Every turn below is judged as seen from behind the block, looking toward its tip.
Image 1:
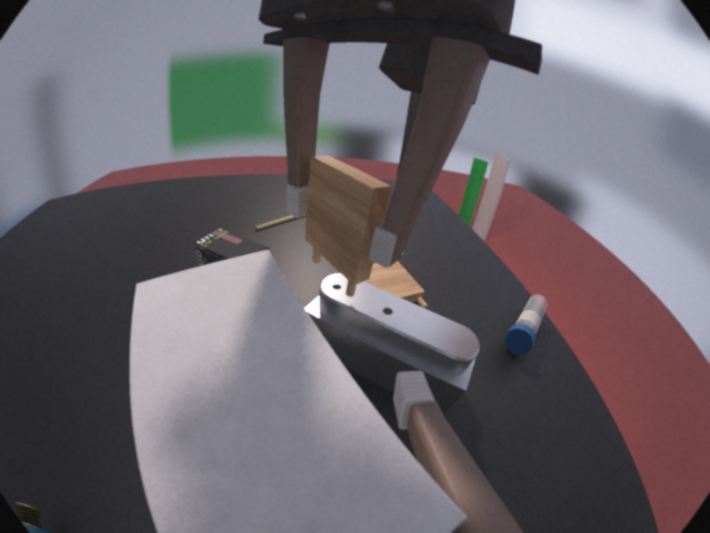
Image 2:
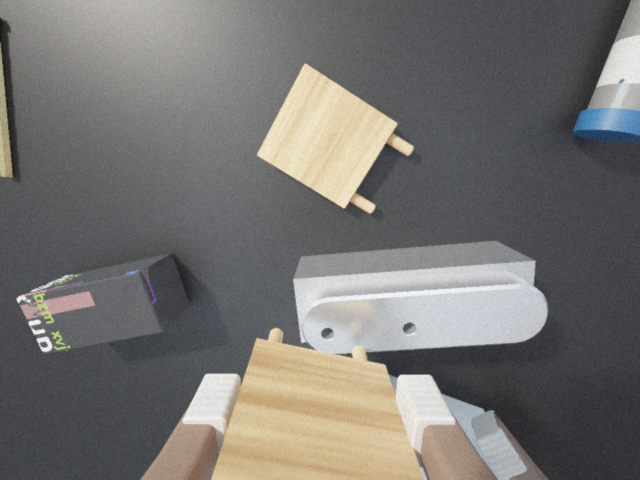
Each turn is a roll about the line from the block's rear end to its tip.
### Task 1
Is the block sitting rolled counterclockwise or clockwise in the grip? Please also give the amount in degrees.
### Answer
13° clockwise
